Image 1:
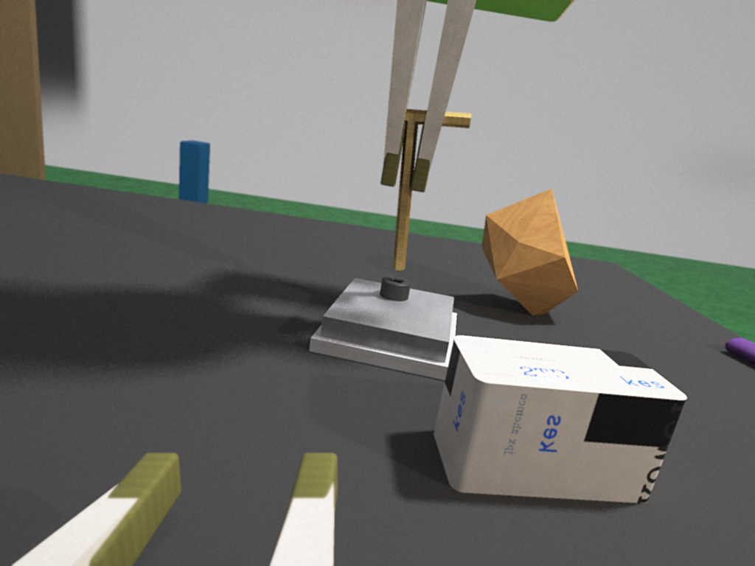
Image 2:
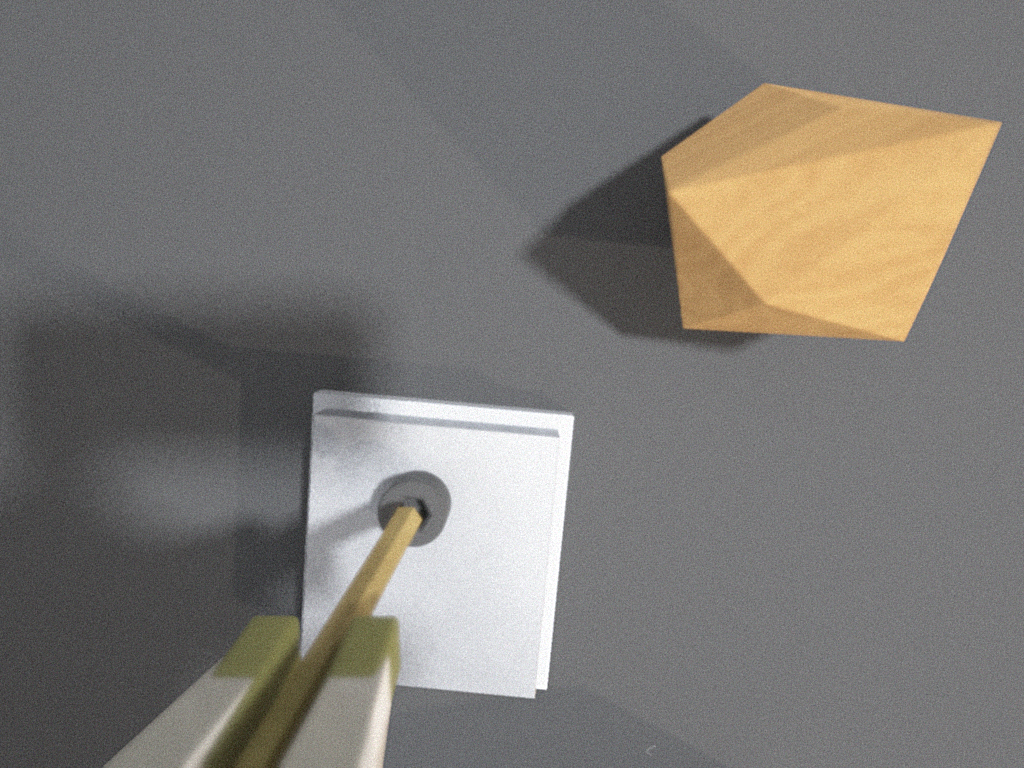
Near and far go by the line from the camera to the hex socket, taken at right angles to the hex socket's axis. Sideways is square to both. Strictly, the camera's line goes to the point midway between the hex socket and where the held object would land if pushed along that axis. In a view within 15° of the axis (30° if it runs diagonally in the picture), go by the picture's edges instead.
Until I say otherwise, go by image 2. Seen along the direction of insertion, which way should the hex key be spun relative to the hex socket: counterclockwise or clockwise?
It should be spun clockwise.
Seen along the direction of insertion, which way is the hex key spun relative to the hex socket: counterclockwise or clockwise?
It's spun counterclockwise.
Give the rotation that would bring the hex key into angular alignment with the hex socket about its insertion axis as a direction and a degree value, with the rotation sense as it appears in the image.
clockwise 5 deg
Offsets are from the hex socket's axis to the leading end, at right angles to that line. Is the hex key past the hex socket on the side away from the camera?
No
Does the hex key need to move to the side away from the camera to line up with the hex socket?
Yes
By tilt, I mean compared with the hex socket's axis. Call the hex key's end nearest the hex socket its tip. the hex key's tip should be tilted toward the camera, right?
no
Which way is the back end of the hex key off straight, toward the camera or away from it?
Away from the camera, by 8°.
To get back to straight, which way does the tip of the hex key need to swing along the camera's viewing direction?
Away from the camera
